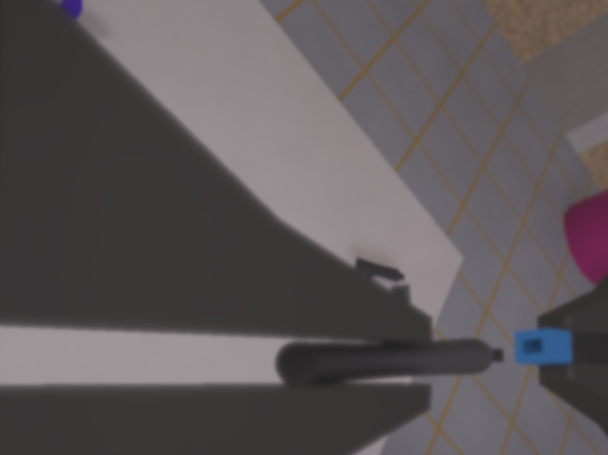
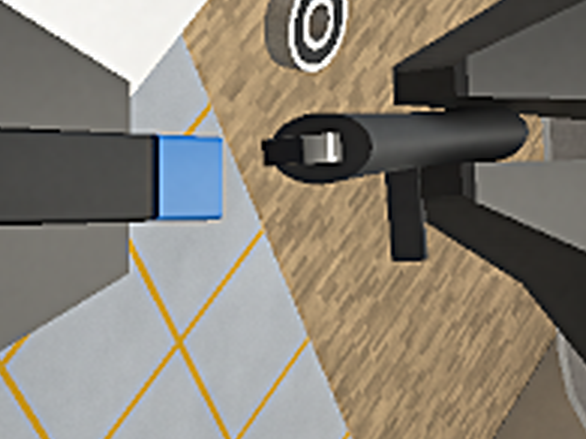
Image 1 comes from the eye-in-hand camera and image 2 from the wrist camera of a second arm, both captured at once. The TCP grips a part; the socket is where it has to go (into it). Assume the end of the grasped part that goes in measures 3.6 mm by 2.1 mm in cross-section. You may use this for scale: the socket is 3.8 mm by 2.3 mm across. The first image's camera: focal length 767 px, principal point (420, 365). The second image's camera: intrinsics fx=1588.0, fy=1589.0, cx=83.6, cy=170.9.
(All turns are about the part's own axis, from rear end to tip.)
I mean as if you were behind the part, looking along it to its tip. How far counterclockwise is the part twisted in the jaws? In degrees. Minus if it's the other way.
+0.5

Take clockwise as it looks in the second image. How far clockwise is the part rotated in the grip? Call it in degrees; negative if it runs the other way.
+0.5
